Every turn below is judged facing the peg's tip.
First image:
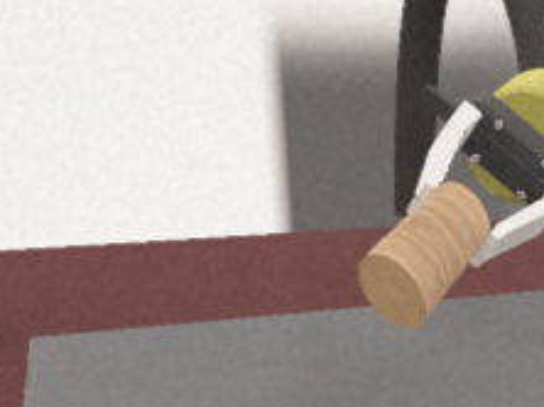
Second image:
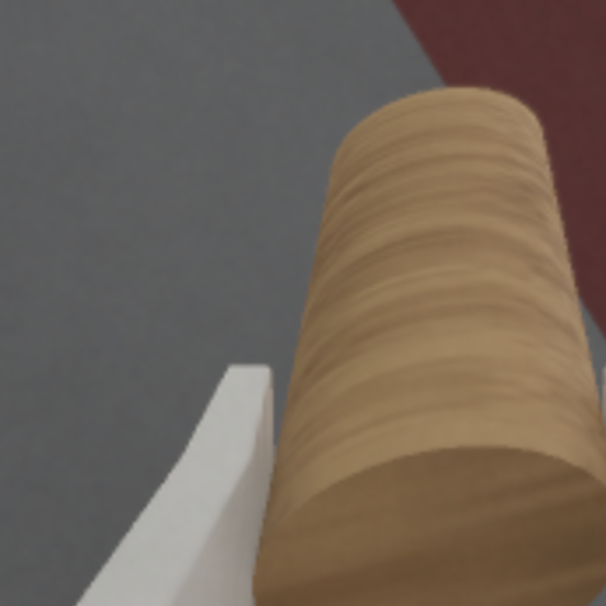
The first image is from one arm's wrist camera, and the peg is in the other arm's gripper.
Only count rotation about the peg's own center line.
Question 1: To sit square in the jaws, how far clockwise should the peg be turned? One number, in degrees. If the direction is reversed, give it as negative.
-16
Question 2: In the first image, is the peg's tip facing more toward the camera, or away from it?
toward
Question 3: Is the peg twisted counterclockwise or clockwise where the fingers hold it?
clockwise
